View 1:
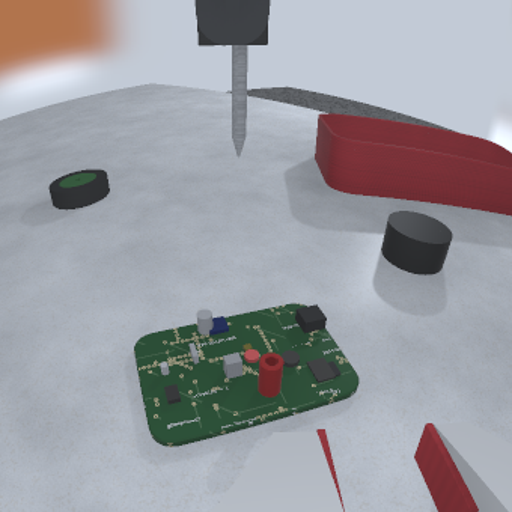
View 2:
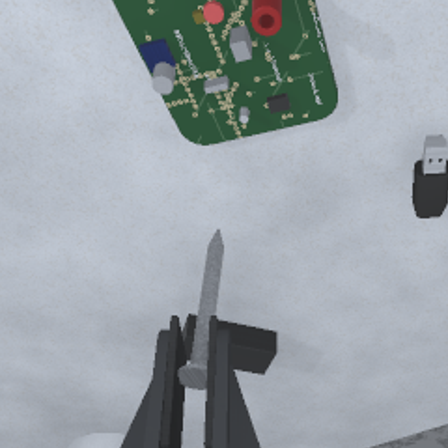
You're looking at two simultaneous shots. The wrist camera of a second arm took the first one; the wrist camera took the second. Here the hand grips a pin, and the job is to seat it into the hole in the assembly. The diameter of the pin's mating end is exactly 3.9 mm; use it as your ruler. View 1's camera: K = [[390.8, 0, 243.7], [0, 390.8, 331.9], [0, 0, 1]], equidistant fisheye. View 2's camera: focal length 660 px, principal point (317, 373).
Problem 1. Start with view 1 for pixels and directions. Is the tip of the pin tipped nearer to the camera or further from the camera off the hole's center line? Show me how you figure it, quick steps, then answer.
If it were straight, the pin would be seen about 73° from end-on
It's seen about 75° from end-on
Its tail end leans 75 - 73 = 2° further from the camera, so its tip points nearer to the camera
So: Nearer
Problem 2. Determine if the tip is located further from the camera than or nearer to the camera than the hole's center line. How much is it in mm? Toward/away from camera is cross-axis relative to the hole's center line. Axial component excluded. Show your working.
View 1: tip at (238, 156), hole at (271, 360)
View 2: tip at (218, 229), hole at (266, 22)
Let g be the gap along the axis, d the offset away from view 1's camera, and s the offset to the right in view 1
s ≈ -12.1 mm
In view 1 it looks 53.4 mm out along the axis: 0.68 g + 0.73 d + 0.05 s = 53.4
In view 2 it looks -9.8 mm across the axis (right is positive): -1.0 d + 0.02 s = -9.8
Solving: g = 69.2 mm, d = 9.6 mm
So: 9.6 mm further
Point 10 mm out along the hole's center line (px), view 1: (273, 340)
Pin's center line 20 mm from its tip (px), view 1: (239, 84)
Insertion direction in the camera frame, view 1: [-0.01, 0.73, 0.68]
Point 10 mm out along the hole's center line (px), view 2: (265, 43)
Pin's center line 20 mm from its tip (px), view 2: (209, 293)
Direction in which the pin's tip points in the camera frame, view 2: [0.02, -0.85, 0.53]
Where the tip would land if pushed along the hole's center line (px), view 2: (232, 58)
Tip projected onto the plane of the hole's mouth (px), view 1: (238, 340)
